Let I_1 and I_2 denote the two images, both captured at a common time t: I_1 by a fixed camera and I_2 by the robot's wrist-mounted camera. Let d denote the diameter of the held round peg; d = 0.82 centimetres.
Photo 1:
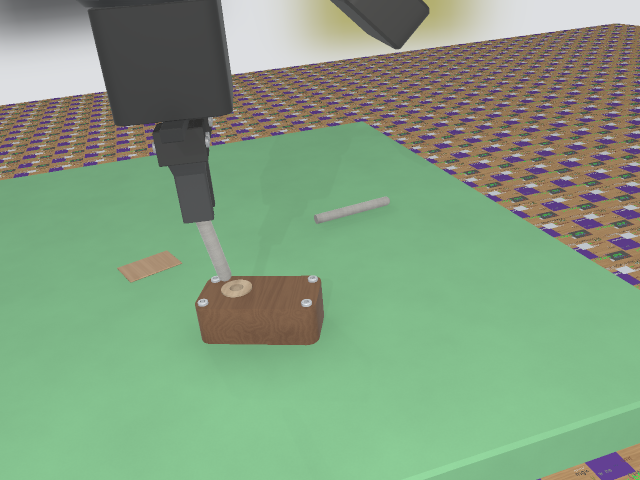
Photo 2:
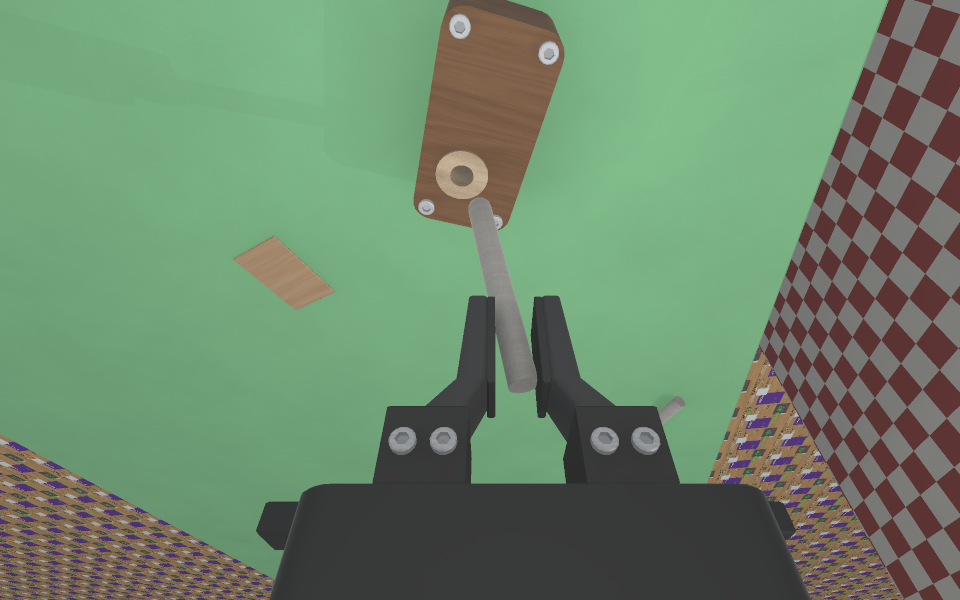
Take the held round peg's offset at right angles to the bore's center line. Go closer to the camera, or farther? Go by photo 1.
Farther.
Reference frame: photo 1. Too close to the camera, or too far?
Too close.
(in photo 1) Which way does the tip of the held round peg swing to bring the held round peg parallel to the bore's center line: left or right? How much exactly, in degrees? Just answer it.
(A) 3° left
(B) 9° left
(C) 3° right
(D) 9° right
B
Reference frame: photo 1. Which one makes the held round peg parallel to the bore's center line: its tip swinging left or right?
left
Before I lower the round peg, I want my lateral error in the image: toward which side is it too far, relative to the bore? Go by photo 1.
The left.
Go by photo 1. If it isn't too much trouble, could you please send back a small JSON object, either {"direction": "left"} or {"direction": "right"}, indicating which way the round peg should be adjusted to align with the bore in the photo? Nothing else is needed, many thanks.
{"direction": "right"}
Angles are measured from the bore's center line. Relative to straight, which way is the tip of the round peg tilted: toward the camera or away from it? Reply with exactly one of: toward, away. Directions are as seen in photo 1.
away
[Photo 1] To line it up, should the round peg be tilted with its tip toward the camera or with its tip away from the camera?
Tilt it 10° with its tip toward the camera.
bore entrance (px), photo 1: (236, 287)
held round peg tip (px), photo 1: (226, 279)
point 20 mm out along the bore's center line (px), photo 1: (232, 259)
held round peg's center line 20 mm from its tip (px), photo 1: (216, 254)
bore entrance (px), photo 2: (461, 176)
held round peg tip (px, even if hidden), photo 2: (477, 201)
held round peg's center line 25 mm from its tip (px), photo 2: (490, 251)
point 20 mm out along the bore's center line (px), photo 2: (459, 205)
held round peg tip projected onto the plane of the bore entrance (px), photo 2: (478, 187)
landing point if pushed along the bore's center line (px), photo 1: (229, 293)
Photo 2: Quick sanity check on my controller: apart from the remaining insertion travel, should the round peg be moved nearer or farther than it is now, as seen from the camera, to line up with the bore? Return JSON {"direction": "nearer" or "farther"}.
{"direction": "nearer"}
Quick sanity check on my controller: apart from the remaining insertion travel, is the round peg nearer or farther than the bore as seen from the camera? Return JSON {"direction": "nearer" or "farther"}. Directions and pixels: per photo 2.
{"direction": "farther"}
